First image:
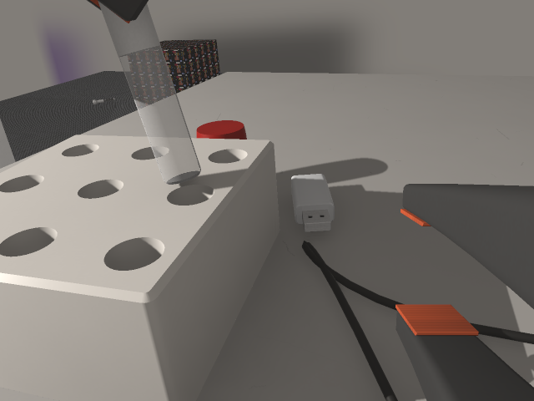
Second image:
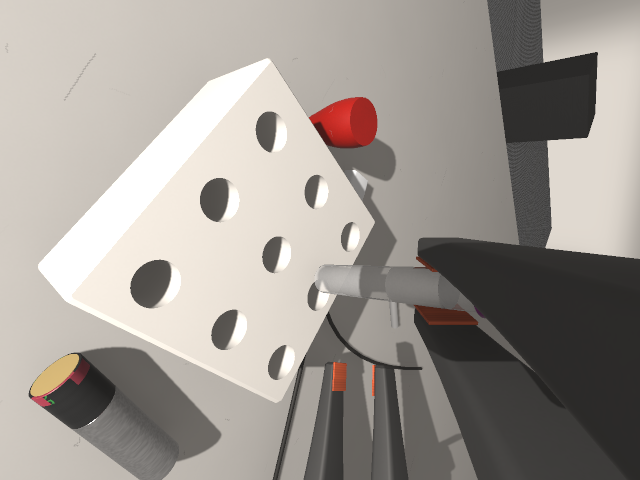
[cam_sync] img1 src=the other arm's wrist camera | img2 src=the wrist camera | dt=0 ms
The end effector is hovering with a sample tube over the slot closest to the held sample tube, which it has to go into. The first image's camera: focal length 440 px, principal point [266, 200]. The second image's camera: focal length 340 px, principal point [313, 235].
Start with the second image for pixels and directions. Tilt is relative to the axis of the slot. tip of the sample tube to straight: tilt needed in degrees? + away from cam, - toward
-10°

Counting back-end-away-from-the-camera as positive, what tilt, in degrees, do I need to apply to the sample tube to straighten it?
10 degrees

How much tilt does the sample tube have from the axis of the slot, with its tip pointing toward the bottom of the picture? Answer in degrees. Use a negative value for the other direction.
7

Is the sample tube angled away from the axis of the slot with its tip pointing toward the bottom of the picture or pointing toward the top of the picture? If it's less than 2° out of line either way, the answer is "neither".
Down

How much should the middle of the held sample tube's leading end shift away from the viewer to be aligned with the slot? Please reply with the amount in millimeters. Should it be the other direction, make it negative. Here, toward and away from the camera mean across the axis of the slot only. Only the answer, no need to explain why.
2.9

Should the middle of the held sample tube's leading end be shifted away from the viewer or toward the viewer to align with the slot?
Away

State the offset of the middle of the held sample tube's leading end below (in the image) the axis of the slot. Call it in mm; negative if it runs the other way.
-8.0

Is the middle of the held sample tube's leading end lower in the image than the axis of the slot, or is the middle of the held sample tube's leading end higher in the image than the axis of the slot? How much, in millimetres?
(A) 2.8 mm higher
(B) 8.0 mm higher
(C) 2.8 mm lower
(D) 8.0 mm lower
B
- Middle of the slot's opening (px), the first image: [190, 194]
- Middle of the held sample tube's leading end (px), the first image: [183, 177]
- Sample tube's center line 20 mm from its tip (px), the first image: [163, 120]
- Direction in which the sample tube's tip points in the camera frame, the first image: [0.25, 0.90, 0.34]
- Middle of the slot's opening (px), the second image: [318, 294]
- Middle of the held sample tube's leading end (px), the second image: [324, 278]
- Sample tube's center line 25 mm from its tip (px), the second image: [363, 281]
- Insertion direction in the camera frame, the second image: [-0.72, -0.12, 0.69]
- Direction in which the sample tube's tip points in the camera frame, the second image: [-0.62, 0.05, 0.79]
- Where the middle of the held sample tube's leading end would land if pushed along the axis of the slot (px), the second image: [319, 277]
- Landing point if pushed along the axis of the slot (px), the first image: [184, 185]
